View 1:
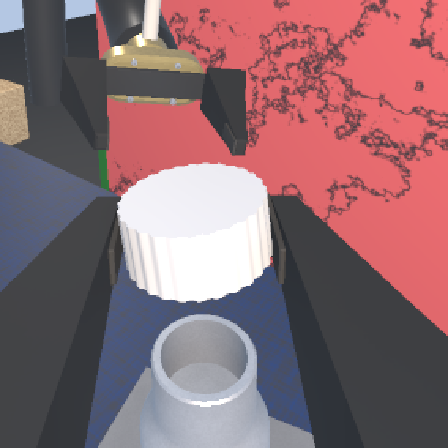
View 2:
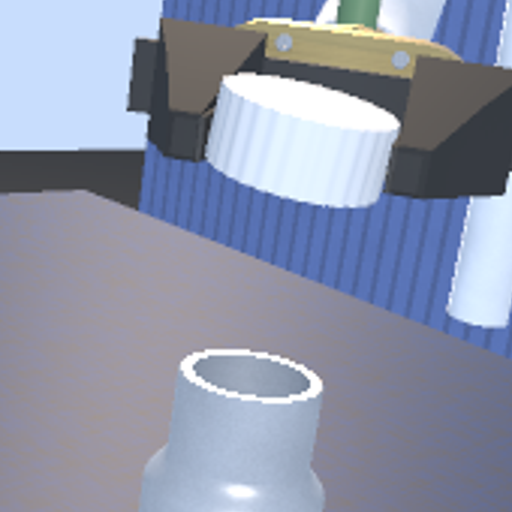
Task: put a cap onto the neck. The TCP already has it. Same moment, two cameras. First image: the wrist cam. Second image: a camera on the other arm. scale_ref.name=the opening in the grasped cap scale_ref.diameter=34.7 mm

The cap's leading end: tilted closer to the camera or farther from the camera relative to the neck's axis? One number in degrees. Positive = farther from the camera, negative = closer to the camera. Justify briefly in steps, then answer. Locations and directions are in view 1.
If it were straight, the cap would be seen about 52° from end-on
It's seen about 57° from end-on
Its top leans 57 - 52 = 5° farther from the camera, so its leading end points closer to the camera
Answer: -5
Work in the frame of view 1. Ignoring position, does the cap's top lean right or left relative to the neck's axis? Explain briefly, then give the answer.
Leading end at (199, 251)
10 mm back along its center line: (194, 218)
If it were straight, that would be at (198, 219)
The difference has a component of 4.2 px left
At about 3.71 px/mm, that's 4.2 / 3.71 = 1.1 mm
Its top leans asin(1.1 / 10) = 6° that way, so its leading end points right
Answer: left
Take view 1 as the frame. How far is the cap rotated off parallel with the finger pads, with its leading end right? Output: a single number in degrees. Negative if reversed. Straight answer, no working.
6
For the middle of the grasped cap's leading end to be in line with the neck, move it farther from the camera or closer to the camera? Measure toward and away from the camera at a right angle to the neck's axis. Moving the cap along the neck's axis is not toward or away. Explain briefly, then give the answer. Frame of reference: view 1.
View 1: leading end at (199, 251), neck at (203, 353)
View 2: leading end at (291, 174), neck at (251, 374)
Let g be the gap along the axis, d the offset away from view 1's camera, and s the offset to the right in view 1
s ≈ -1.0 mm
In view 1 it looks 24.3 mm out along the axis: 0.68 g + 0.74 d = 24.3
In view 2 it looks 45.6 mm out along the axis: 0.94 g - 0.33 d + 0.04 s = 45.6
Solving: g = 45.4 mm, d = -8.9 mm
Answer: farther
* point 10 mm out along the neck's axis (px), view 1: (203, 328)
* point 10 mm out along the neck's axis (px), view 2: (257, 333)
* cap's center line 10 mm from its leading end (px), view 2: (303, 131)
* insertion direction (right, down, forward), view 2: [-0.13, 0.93, 0.33]
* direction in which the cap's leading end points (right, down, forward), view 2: [-0.22, 0.88, 0.41]
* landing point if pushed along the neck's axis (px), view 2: (261, 363)
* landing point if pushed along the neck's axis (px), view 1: (200, 378)
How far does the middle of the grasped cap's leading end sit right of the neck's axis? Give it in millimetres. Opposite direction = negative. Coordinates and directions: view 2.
1.9
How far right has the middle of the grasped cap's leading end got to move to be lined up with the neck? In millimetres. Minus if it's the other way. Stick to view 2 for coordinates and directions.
-1.9
